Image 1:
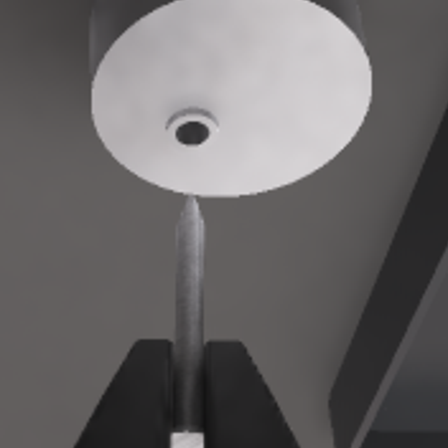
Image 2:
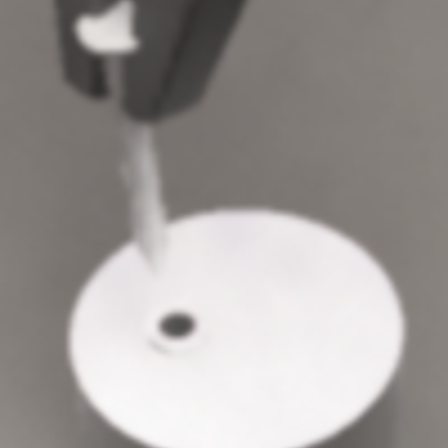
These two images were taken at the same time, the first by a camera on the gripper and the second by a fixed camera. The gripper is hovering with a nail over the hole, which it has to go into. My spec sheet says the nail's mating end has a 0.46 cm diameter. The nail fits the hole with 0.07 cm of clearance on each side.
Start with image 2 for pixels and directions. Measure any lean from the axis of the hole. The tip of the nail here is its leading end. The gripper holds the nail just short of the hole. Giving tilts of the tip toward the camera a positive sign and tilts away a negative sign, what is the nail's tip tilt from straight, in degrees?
+2°
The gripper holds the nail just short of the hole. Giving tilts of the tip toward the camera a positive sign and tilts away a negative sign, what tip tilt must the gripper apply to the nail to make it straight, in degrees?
-2°
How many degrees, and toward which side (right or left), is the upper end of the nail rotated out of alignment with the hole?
3° to the left
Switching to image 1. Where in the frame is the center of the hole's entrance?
(192, 133)
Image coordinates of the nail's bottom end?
(191, 194)
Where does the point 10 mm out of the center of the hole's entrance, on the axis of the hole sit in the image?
(195, 176)
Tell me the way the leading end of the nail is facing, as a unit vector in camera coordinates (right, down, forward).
[0.02, -0.86, 0.51]
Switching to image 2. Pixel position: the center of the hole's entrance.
(177, 325)
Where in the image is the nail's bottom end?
(158, 276)
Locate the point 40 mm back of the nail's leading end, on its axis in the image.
(124, 76)
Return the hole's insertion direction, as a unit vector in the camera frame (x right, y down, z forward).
[0.07, 0.68, 0.73]
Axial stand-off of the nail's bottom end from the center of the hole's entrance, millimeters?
12.2 mm
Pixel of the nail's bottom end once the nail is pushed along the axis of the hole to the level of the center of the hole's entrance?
(163, 332)
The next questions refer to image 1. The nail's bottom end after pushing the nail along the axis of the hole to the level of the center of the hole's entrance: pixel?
(187, 142)
